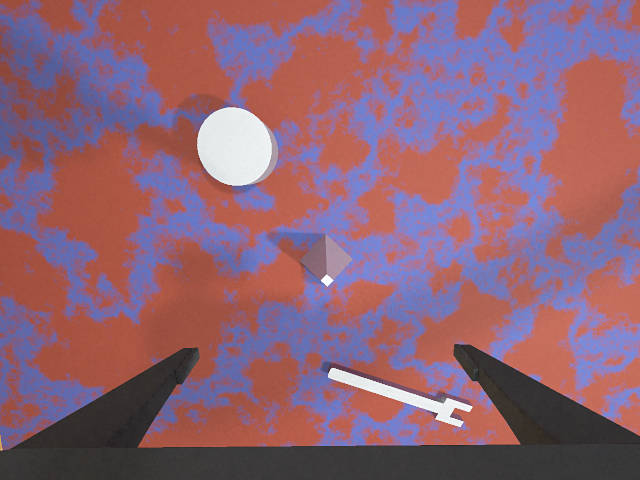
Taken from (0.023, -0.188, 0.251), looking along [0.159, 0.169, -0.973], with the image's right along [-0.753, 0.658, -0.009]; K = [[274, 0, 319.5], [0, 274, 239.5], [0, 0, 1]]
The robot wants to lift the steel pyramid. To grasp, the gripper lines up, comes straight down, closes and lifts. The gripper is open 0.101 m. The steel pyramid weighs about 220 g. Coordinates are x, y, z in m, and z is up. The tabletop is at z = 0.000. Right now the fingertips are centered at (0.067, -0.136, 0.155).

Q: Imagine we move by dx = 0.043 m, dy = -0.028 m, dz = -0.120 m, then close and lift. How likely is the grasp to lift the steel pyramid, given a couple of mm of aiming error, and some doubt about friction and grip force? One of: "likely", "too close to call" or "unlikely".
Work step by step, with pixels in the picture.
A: Open fingertips: (203, 268) and (324, 266)
Their height above the table: 0.034 m
Way in: a finger hits the steel pyramid at (324, 276).
Answer: unlikely

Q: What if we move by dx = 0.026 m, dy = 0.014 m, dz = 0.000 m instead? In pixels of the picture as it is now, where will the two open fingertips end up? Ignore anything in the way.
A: (182, 409) and (422, 406)

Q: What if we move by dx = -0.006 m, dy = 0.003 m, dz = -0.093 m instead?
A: (263, 269) and (402, 267)
